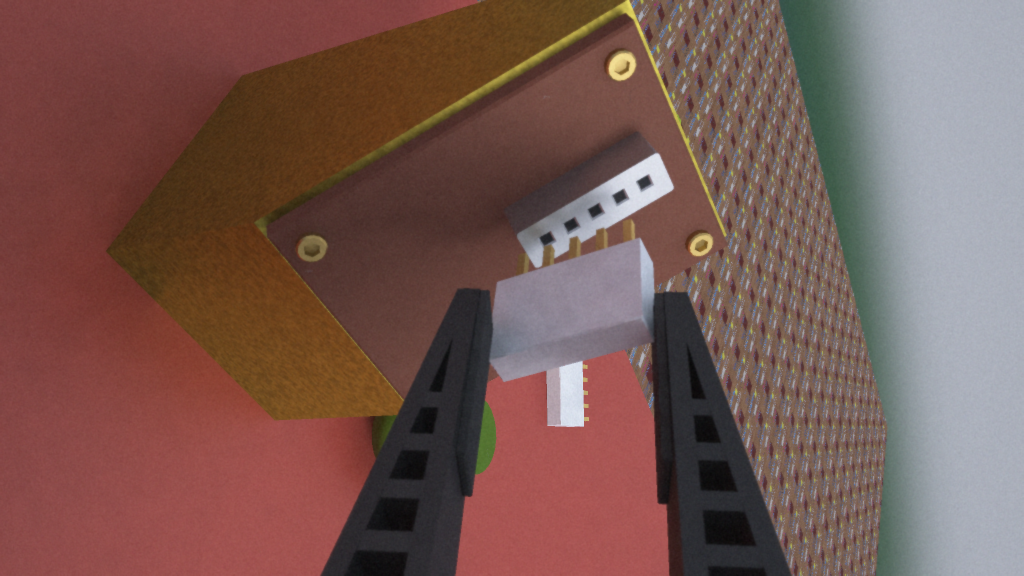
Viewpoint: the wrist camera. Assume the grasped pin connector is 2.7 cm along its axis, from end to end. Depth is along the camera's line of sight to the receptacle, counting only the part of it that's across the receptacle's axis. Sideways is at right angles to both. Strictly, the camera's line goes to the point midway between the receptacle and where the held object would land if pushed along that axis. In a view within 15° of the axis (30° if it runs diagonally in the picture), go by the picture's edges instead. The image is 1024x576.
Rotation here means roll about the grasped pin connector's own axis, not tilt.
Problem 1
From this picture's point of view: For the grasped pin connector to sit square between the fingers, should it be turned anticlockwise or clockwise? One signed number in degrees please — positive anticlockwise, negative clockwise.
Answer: -23
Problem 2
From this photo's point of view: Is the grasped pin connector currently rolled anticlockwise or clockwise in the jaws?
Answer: anticlockwise
